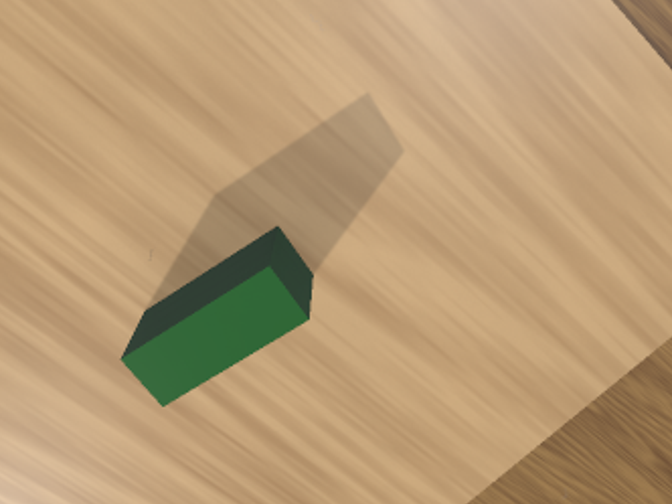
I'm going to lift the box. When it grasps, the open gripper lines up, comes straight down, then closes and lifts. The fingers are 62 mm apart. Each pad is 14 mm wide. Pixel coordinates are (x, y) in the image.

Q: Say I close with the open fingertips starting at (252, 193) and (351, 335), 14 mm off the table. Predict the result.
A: It's held firmly, and lifts cleanly.
